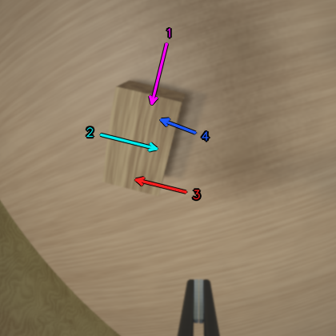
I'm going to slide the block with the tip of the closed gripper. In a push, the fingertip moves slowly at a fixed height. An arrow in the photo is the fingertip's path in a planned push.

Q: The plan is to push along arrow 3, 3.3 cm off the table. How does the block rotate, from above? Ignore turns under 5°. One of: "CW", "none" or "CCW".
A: CW

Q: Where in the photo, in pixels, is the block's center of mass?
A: (142, 137)

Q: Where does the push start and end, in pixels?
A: From (185, 191) to (136, 179)
